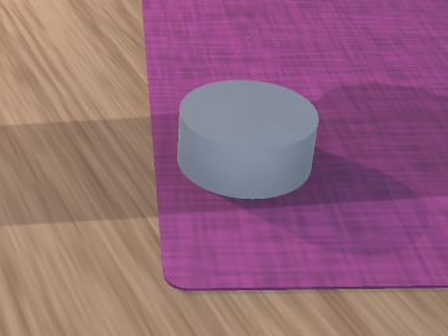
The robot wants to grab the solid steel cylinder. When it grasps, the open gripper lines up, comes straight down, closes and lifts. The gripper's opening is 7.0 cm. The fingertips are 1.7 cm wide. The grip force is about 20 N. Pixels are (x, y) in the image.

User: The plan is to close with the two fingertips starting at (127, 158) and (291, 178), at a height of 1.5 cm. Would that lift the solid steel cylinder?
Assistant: No
